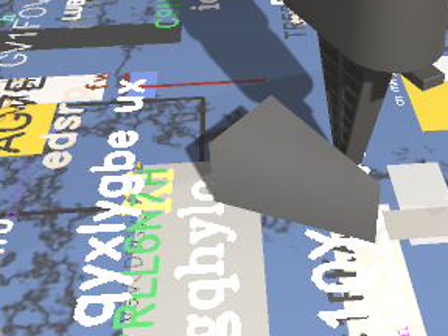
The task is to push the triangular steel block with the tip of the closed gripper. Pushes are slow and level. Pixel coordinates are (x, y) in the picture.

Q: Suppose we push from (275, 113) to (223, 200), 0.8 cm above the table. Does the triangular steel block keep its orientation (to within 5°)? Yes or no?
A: No
